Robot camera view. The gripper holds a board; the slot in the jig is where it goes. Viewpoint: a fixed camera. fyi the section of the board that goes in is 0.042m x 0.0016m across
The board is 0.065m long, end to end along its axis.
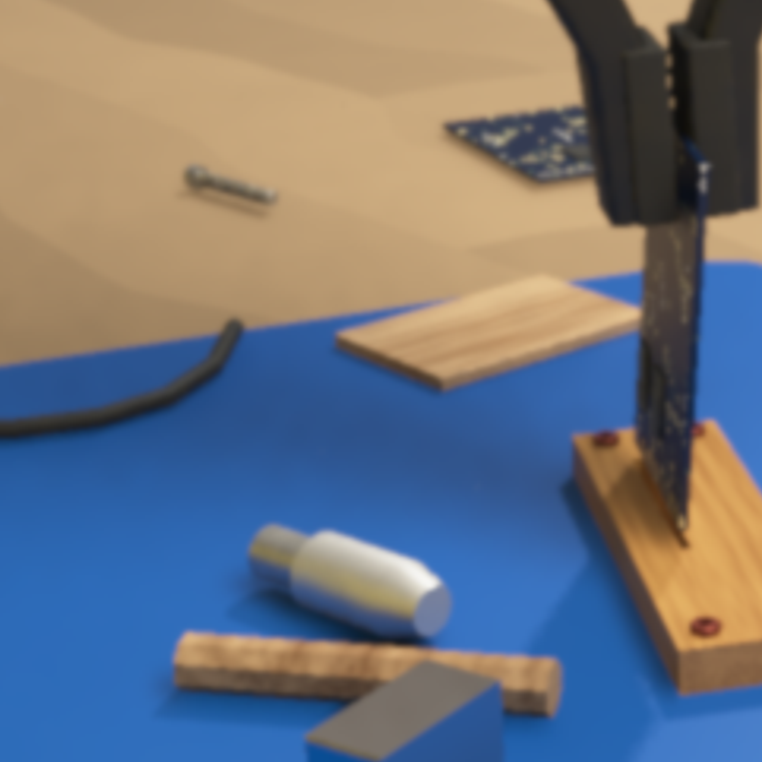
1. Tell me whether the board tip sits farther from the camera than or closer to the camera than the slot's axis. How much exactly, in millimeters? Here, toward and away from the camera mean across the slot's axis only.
0.0 mm

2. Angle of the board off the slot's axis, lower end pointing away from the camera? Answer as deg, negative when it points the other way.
0

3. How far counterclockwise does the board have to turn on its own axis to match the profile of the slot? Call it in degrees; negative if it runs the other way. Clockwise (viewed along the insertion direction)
+1

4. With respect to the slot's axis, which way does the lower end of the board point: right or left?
Left

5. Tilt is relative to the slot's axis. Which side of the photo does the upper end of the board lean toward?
The right.
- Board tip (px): (659, 483)
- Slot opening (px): (660, 501)
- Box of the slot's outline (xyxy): [631, 457, 692, 549]
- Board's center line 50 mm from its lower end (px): (674, 216)
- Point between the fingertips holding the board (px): (678, 206)
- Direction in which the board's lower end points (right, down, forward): [-0.08, 0.96, 0.27]
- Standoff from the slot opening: 3.4 mm
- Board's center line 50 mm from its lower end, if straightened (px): (654, 216)
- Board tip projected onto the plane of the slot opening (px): (660, 501)
